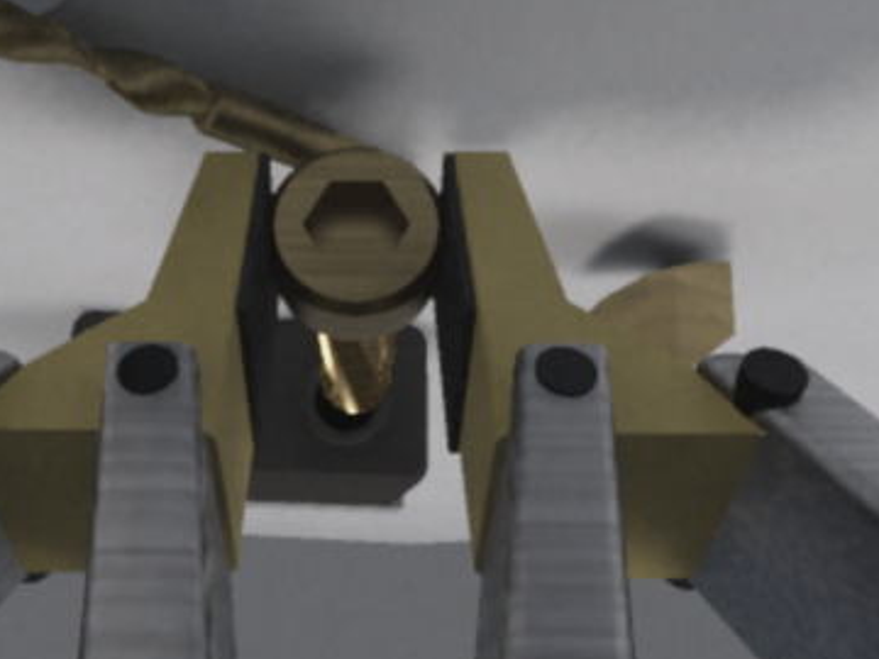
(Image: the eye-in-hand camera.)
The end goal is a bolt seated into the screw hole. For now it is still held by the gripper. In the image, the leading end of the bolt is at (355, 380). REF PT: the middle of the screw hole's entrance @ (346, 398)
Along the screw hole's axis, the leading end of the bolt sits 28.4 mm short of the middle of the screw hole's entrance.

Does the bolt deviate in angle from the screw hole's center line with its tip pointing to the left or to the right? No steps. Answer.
right

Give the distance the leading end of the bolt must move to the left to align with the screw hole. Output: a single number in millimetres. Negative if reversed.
+0.1

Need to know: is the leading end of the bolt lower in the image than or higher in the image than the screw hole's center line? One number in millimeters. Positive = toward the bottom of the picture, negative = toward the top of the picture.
+2.5

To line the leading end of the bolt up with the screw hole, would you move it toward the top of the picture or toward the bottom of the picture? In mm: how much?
up, 2.5 mm

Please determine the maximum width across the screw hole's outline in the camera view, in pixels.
64 px

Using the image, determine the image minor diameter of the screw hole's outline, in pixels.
62 px

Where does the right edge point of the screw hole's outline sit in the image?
(377, 399)

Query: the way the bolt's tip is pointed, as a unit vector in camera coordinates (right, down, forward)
[0.02, 0.37, 0.93]

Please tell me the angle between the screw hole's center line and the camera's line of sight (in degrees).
12°

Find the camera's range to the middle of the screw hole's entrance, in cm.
17.9 cm

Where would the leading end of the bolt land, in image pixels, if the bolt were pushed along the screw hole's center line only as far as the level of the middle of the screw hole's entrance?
(346, 410)
